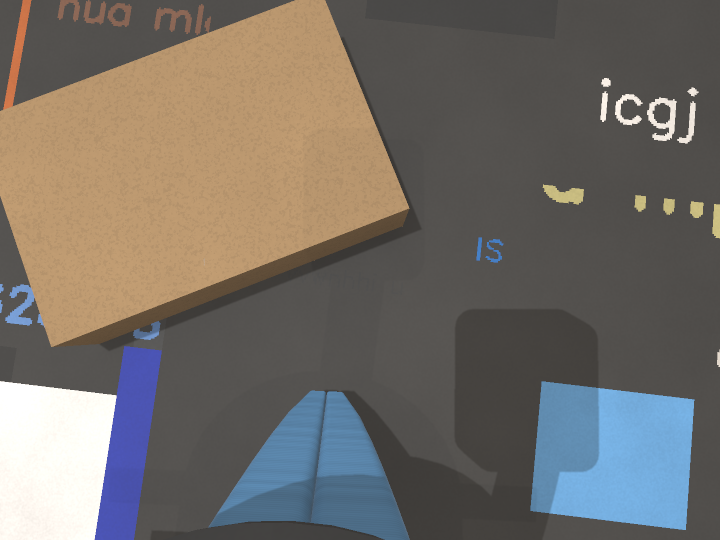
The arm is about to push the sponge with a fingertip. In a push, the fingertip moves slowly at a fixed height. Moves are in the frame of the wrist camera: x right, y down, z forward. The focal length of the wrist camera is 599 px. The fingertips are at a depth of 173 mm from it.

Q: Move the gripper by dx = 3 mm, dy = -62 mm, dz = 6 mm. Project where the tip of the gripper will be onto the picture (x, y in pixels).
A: (338, 199)

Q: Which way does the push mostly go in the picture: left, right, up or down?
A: up

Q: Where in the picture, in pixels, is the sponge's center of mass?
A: (203, 177)

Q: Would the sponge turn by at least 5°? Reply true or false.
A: true

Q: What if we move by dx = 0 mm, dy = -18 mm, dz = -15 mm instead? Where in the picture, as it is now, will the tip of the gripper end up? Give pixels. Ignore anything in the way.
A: (323, 358)

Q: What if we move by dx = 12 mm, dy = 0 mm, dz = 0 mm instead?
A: (369, 411)
